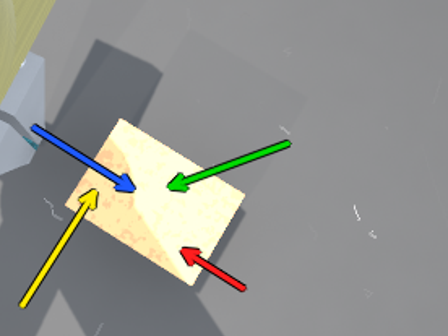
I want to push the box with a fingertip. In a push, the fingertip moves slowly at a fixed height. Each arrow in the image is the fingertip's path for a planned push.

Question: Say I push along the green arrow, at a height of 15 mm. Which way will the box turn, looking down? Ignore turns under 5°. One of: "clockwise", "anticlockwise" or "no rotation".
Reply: no rotation
